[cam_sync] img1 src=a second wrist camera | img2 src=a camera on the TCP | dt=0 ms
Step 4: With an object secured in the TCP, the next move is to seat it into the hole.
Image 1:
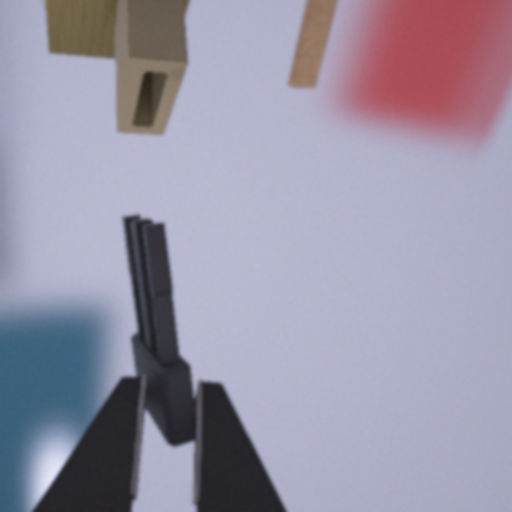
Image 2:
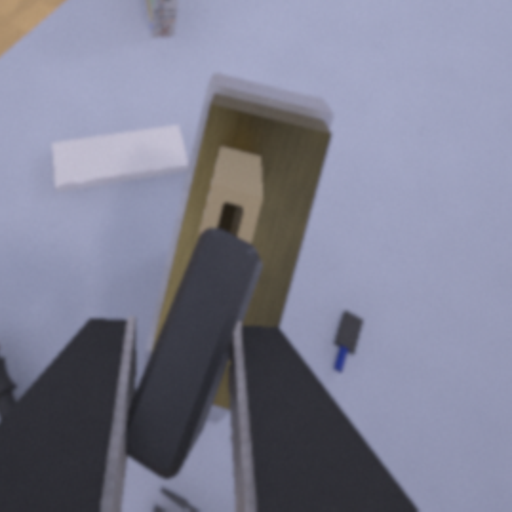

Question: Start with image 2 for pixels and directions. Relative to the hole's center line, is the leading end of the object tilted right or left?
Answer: right
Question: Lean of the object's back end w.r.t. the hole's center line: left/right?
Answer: left
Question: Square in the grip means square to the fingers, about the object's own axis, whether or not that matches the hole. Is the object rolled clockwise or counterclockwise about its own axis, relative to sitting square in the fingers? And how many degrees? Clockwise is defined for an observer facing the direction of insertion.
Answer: 22 deg clockwise
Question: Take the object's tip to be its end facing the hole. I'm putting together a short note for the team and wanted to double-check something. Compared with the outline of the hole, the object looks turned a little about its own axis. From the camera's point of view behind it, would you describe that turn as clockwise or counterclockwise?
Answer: Clockwise
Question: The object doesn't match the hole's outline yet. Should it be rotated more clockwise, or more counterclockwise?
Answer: It should be rotated more counterclockwise.
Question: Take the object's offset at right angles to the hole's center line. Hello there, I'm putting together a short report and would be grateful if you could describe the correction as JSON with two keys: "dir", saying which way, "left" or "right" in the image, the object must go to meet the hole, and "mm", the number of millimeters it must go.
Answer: {"dir": "left", "mm": 2.5}
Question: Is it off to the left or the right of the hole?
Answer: right
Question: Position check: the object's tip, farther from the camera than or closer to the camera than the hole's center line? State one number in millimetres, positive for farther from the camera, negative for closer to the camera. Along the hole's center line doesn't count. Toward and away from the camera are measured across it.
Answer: 0.6
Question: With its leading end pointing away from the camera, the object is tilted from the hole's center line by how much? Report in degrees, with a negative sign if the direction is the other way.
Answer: 30
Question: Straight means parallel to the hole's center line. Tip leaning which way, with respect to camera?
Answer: Away from the camera.
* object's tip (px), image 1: (141, 219)
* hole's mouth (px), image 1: (148, 101)
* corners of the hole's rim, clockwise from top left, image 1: (143, 70), (168, 72), (152, 127), (131, 126)
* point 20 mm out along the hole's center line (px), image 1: (151, 179)
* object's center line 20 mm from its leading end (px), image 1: (152, 308)
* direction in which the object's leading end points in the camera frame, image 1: [-0.11, -0.97, -0.21]
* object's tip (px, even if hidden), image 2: (228, 321)
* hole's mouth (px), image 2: (224, 244)
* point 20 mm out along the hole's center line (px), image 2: (218, 288)
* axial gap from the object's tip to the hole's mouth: 29.6 mm
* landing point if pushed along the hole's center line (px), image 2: (234, 248)
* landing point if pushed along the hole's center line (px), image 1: (137, 100)
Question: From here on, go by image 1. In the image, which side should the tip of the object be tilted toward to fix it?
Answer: Right
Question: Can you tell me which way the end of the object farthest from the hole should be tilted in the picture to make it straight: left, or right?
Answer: Left
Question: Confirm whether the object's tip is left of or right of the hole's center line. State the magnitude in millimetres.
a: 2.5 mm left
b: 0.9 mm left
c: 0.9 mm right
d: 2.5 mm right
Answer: a
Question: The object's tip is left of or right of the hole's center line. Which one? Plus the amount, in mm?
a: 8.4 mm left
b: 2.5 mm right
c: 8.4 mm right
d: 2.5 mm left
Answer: d
